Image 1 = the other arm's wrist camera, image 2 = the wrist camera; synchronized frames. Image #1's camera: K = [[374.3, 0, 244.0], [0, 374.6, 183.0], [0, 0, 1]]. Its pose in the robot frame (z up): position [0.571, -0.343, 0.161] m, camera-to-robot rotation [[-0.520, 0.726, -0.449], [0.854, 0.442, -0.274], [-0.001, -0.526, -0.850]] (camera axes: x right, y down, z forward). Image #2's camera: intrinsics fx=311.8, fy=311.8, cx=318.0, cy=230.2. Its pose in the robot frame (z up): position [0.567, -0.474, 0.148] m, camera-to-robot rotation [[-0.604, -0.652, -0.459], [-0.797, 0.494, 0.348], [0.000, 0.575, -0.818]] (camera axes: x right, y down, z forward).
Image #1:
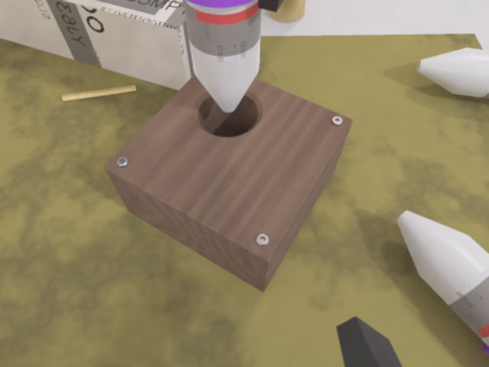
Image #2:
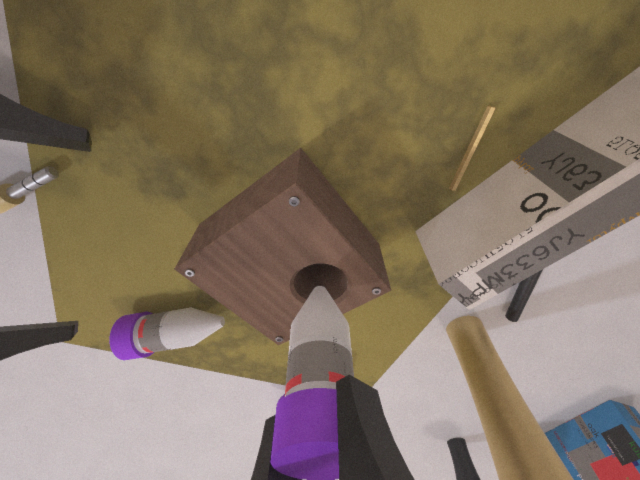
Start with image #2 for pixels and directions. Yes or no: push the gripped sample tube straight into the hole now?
Yes. It's lined up and straight, so guide it straight in.
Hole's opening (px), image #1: (227, 110)
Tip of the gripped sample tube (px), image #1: (228, 107)
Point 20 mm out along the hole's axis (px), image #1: (225, 74)
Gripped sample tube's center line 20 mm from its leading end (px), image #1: (226, 70)
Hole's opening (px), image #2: (320, 286)
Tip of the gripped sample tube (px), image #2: (319, 290)
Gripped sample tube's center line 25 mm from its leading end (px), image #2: (320, 334)
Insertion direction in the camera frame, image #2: [0.00, -0.58, 0.82]
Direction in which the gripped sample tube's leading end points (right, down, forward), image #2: [0.00, -0.57, 0.82]
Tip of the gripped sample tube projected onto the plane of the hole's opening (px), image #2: (319, 286)
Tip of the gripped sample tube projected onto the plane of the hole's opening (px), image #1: (228, 110)
